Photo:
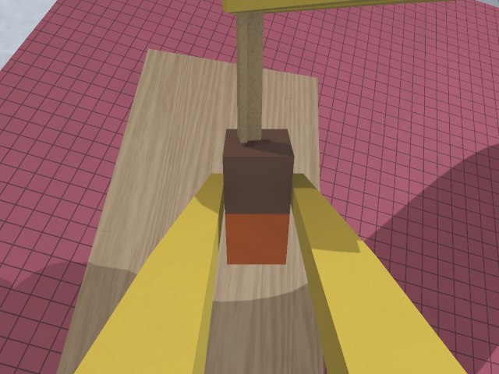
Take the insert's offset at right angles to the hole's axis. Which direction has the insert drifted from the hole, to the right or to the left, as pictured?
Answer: It has drifted to the left.

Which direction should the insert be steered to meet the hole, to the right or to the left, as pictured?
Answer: It should be steered to the right.

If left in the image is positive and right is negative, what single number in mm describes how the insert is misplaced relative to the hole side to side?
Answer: +2.6 mm

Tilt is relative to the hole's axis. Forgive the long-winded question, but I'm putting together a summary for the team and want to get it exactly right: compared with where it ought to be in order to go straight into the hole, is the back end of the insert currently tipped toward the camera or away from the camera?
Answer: Away

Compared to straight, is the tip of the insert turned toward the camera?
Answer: Yes

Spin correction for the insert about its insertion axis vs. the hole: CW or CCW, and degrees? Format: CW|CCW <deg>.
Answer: CW 9

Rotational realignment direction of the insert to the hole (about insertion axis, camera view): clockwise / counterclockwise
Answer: clockwise

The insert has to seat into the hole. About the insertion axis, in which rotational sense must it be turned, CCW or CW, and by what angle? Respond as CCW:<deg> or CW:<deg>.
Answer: CW:9
